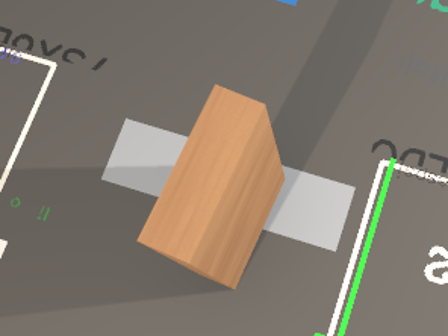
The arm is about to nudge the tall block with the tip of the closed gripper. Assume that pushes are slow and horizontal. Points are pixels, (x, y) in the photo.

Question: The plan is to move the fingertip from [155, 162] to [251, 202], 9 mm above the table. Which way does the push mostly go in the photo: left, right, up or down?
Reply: right

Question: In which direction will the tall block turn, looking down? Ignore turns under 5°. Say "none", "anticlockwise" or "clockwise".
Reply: clockwise
